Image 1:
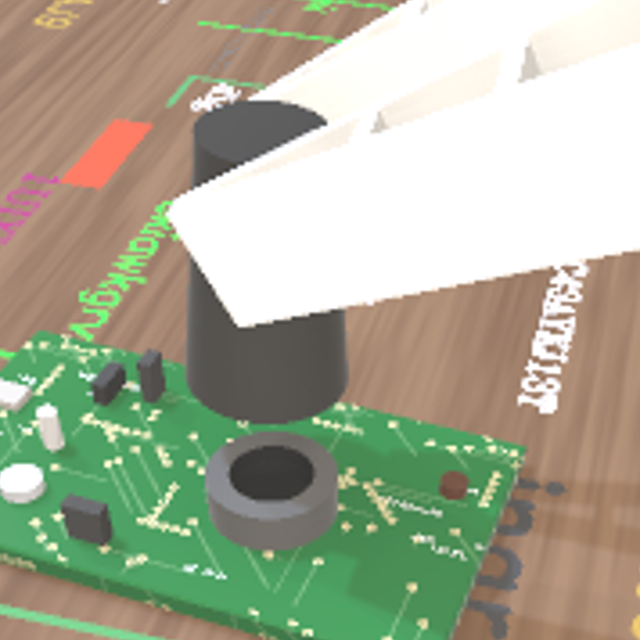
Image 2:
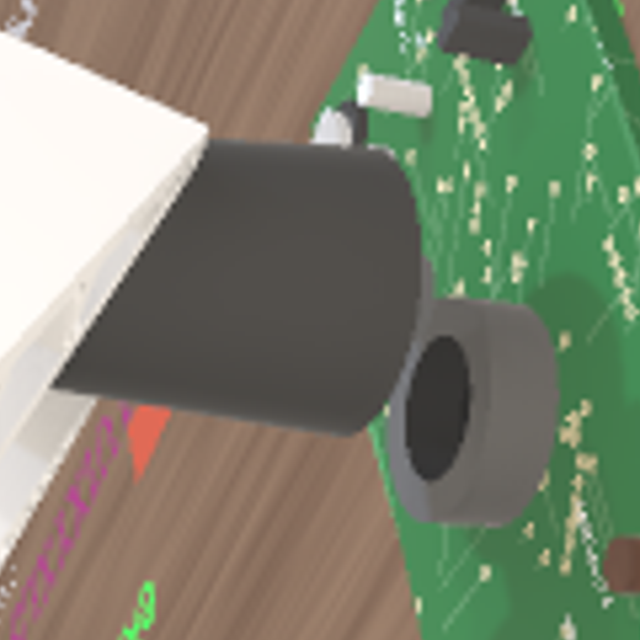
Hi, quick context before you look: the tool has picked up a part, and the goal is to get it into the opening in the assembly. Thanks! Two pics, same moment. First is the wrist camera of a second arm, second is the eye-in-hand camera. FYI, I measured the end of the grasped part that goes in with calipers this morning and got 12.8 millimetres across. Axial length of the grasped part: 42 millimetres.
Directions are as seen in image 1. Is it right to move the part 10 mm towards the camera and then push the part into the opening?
No. Tilt the part's rear end 2° left, pivoting on its leading end. Then make that move, and slide it straight in.
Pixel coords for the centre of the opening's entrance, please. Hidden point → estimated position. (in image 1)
[271, 473]
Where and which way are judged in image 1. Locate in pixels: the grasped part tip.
[267, 402]
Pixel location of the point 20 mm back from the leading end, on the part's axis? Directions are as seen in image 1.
[266, 286]
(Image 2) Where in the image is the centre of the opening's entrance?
[436, 408]
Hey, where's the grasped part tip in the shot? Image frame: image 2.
[413, 298]
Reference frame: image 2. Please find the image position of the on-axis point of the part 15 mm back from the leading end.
[245, 279]
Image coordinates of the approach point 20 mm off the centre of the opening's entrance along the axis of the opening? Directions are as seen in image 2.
[215, 386]
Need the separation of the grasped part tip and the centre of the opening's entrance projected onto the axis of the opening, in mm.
5
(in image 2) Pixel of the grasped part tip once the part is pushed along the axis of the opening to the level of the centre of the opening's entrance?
[471, 305]
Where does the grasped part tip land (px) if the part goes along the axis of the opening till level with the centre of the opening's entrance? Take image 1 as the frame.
[269, 431]
